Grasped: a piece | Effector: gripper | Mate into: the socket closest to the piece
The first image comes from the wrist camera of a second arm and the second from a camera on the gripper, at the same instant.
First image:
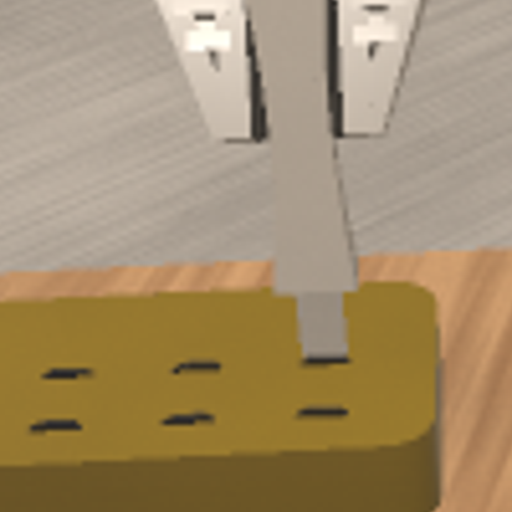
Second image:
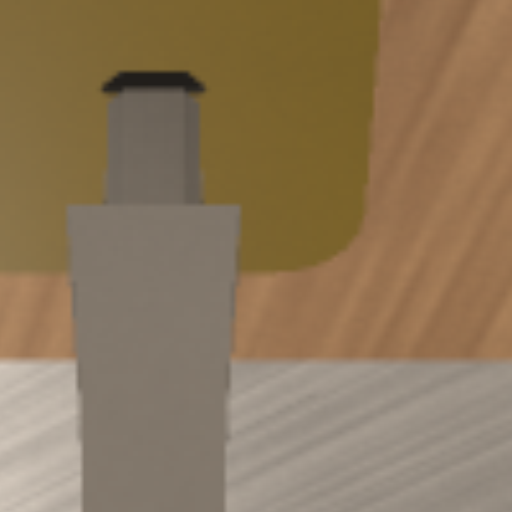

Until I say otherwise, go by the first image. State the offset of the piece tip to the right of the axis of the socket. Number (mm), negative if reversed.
0.0
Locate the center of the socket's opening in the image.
(326, 360)
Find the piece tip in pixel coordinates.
(325, 352)
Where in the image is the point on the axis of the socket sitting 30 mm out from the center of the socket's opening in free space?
(304, 153)
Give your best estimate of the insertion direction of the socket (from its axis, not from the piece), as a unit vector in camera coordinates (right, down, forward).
[0.02, 0.85, 0.52]
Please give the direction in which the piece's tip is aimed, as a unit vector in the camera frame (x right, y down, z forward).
[0.02, 0.85, 0.52]
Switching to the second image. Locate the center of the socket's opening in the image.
(153, 82)
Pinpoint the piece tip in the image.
(153, 96)
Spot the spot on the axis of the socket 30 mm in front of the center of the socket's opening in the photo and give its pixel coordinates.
(153, 509)
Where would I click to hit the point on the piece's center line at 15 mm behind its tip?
(153, 292)
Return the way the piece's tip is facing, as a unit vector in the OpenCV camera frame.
[0.00, -0.58, 0.81]
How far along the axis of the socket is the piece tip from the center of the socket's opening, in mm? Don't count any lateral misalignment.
1.1 mm
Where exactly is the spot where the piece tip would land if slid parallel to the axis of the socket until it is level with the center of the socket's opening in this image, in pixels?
(153, 82)
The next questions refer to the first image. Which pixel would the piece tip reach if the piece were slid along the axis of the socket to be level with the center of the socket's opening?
(326, 360)
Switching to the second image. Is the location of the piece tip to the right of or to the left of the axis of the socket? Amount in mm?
0.0 mm
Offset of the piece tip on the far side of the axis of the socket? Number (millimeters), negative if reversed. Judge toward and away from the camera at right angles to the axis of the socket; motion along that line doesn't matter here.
0.0
